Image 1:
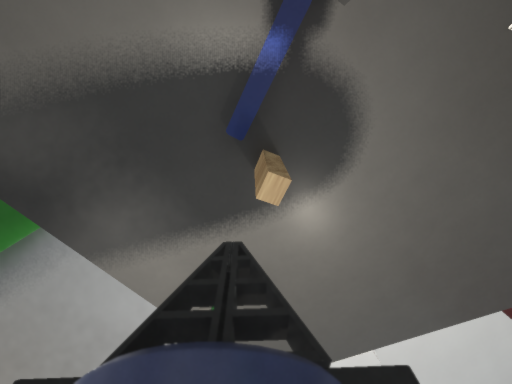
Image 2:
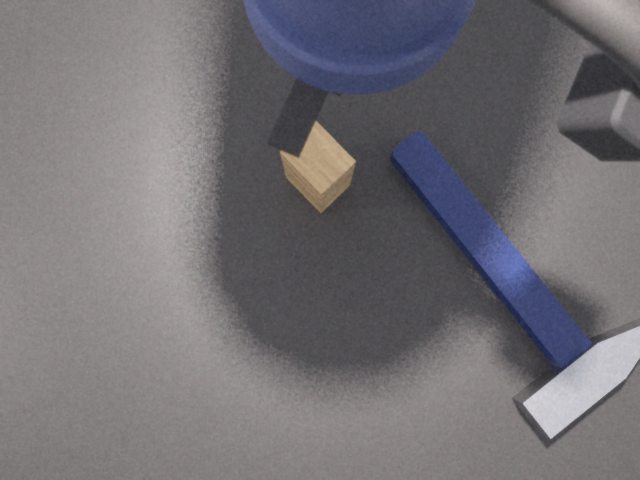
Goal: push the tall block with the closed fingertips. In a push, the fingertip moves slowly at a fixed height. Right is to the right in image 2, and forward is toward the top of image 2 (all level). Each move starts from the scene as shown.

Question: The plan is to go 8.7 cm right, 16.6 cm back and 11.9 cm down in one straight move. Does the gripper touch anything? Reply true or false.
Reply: false

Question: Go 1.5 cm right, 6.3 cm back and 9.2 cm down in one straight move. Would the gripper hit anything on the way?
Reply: No.
